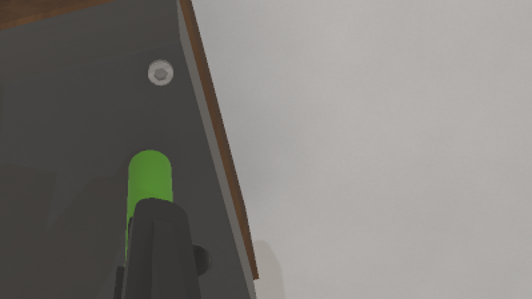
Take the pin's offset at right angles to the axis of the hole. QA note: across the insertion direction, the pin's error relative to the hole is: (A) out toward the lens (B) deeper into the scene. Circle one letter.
A

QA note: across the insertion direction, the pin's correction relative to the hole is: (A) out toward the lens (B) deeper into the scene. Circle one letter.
B

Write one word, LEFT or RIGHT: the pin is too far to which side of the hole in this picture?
LEFT

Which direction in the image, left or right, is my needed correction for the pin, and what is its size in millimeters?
Right, 8 mm

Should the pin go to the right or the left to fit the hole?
It should go to the right.
